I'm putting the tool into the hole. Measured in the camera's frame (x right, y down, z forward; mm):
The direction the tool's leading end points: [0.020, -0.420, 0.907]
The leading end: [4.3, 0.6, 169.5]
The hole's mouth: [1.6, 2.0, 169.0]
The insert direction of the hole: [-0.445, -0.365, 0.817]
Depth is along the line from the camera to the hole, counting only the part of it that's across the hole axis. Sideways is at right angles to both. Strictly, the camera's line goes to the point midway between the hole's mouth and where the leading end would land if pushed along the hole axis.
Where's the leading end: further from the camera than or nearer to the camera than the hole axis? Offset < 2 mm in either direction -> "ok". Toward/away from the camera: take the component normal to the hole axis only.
ok
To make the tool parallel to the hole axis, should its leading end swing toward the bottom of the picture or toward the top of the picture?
down
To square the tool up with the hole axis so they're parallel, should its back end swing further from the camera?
yes
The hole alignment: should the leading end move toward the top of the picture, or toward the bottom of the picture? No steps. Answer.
down
